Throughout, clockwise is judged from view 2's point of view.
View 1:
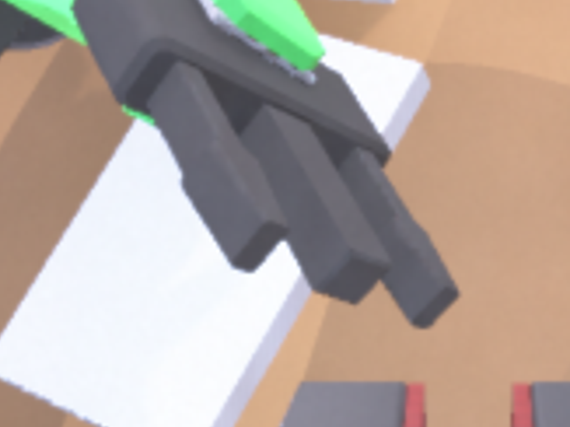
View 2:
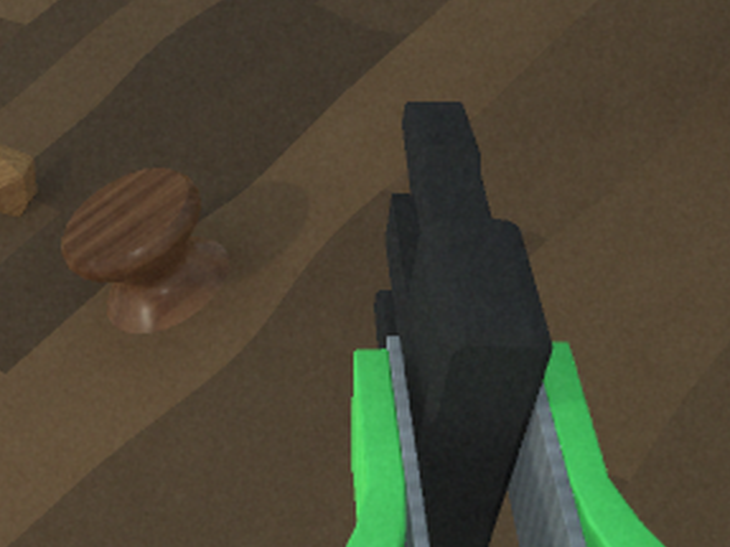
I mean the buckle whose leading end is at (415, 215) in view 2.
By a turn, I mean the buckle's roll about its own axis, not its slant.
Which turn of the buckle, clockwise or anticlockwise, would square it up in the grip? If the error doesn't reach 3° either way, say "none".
Anticlockwise

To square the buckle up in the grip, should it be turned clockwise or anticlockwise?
Anticlockwise

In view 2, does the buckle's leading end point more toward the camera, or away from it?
Away

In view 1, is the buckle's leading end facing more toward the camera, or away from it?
Toward
